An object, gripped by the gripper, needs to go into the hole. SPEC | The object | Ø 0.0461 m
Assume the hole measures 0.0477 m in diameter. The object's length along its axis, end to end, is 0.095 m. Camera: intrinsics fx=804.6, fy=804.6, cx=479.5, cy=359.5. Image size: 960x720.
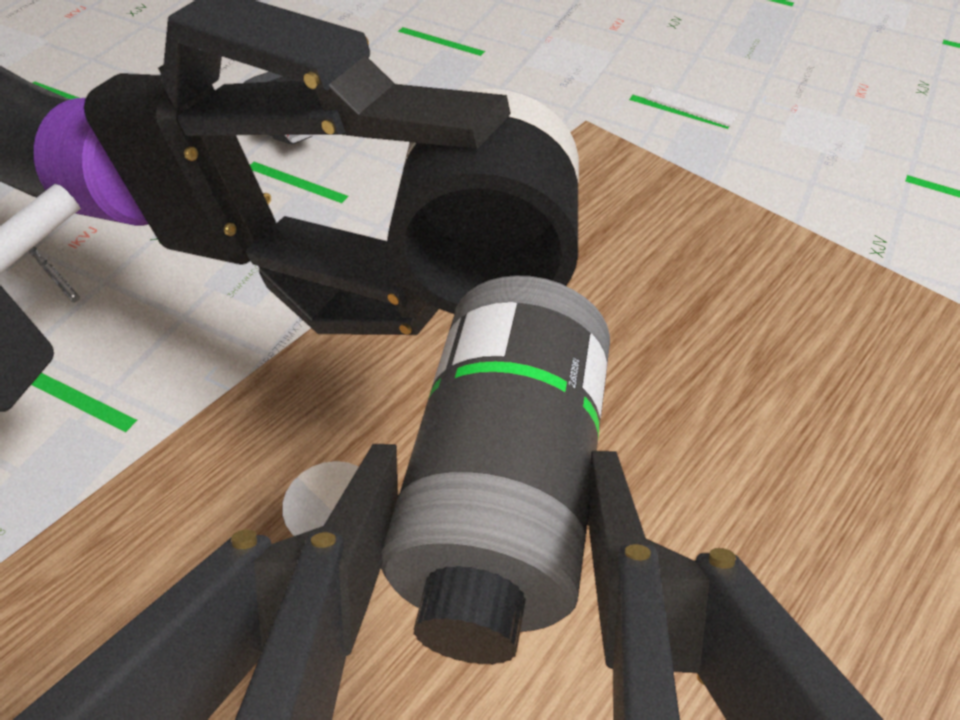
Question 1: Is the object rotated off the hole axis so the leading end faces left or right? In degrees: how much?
6.5 deg right

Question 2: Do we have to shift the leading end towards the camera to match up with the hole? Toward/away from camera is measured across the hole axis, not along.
Yes

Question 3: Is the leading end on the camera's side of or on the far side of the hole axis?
Far side

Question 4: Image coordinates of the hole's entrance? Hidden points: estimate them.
(482, 253)

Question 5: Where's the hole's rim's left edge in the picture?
(403, 246)

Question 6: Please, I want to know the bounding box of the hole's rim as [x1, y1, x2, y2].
[403, 189, 561, 308]

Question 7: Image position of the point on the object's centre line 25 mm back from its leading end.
(517, 396)

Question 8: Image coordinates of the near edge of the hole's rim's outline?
(485, 189)

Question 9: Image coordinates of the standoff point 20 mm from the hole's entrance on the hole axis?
(476, 299)

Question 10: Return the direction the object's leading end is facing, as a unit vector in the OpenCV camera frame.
[0.19, -0.74, 0.65]

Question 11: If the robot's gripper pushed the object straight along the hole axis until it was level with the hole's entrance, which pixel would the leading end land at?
(533, 279)
